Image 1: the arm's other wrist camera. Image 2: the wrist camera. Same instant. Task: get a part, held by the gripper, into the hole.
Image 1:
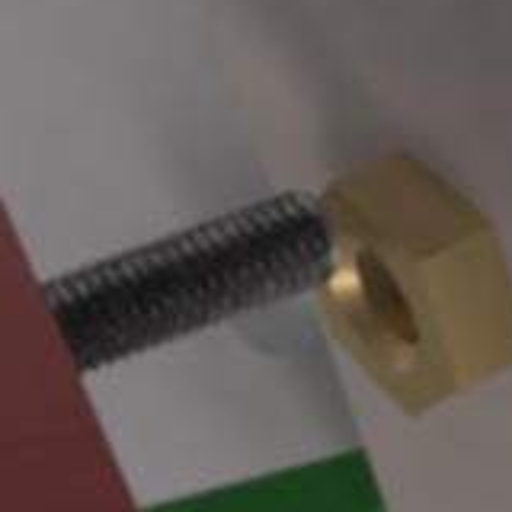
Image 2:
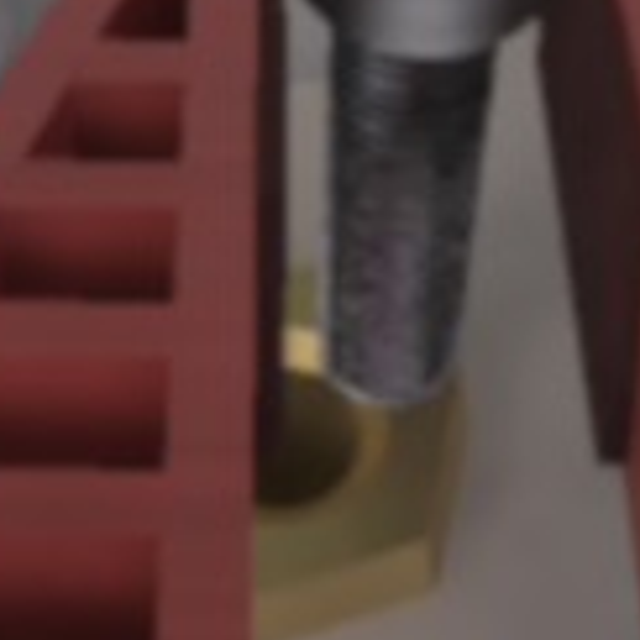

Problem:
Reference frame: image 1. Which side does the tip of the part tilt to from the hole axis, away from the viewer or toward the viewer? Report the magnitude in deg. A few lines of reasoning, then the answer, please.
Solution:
If it were straight, the part would be seen about 67° from end-on
It's seen about 62° from end-on
Its tail end leans 67 - 62 = 5° toward the viewer, so its tip points away from the viewer
Answer: 5° away
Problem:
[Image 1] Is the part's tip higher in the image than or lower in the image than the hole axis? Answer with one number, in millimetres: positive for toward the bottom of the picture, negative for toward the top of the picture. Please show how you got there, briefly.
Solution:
Tip at (312, 235), hole at (371, 303)
Gap along the axis ≈ 2.5 mm
Pushed straight in, it lands at (334, 224)
Its miss has a component of 87.7 px toward the top of the picture
Scale that way ≈ 10.34 px/mm
Offset = 87.7 / 10.34 = 8.5 mm
Answer: -8.5
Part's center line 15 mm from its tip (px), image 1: (177, 285)
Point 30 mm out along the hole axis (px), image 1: (103, 439)
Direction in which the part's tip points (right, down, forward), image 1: [0.92, -0.33, 0.20]
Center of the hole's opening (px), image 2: (281, 424)
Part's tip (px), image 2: (386, 344)
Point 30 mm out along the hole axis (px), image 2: (221, 187)
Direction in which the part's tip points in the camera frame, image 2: [-0.01, 0.63, 0.78]
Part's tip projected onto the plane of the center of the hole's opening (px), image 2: (389, 362)
